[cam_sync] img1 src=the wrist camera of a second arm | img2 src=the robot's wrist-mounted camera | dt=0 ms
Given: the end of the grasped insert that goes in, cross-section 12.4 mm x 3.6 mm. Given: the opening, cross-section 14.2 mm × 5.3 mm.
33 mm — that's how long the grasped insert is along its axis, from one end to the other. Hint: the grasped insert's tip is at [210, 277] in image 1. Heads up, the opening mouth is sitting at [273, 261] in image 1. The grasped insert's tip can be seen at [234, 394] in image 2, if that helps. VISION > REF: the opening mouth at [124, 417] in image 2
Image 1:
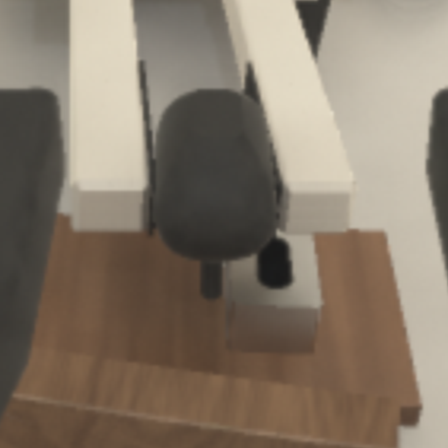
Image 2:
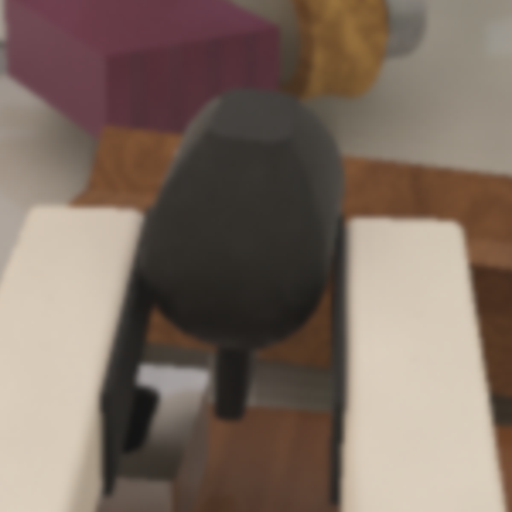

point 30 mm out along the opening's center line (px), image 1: [293, 115]
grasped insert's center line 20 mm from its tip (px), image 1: [213, 181]
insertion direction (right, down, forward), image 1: [-0.10, 0.83, 0.55]
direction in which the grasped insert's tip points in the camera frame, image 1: [-0.05, 0.83, 0.55]
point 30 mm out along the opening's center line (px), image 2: [119, 159]
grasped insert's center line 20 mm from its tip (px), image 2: [246, 230]
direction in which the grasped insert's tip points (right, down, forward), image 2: [-0.08, 0.88, 0.47]
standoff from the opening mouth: 1 mm
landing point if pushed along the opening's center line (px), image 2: [234, 398]
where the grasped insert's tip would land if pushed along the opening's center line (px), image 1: [210, 280]
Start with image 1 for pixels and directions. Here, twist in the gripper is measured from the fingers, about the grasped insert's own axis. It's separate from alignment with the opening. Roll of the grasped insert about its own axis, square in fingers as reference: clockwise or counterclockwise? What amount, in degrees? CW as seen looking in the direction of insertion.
4° clockwise
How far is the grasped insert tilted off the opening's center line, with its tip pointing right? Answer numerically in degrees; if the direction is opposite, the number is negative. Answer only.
+3
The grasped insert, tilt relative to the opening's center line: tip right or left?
right
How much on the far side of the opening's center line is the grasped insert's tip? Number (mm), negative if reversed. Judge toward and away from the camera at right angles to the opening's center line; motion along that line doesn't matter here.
-7
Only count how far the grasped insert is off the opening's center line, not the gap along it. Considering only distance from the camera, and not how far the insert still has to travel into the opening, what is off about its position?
It is too close to the camera
